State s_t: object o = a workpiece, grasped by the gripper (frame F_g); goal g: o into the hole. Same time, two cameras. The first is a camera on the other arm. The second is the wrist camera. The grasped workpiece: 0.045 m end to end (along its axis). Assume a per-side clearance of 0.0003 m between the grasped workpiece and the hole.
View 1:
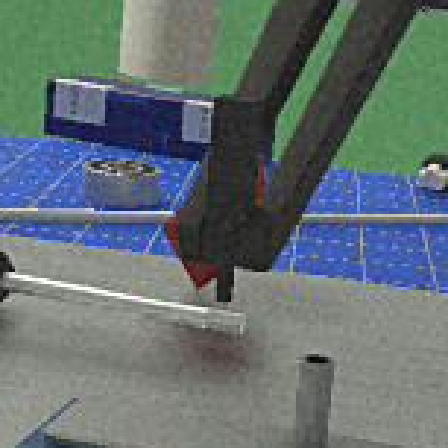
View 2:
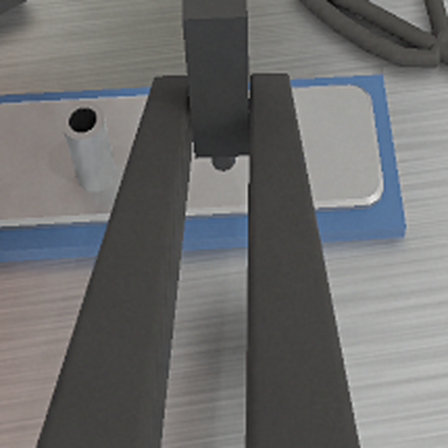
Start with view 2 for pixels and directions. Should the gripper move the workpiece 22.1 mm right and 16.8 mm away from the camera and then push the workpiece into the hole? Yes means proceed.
No. That move goes the wrong way. Shift the workpiece 22.1 mm left and 16.8 mm away from the camera. Then push it straight in.
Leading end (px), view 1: [223, 299]
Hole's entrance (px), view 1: [317, 360]
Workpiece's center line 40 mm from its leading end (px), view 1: [236, 120]
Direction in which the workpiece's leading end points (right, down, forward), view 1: [-0.10, 0.97, 0.21]
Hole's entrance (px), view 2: [82, 120]
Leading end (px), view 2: [223, 160]
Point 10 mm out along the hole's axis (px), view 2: [75, 89]
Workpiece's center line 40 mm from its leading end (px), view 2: [215, 14]
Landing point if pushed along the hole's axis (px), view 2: [225, 178]
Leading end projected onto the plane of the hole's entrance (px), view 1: [221, 326]
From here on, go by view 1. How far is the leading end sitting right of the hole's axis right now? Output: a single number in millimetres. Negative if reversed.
-21.3
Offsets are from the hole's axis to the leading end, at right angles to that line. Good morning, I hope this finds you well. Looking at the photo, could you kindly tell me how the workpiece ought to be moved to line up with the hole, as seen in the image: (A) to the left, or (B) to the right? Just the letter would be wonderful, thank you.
B
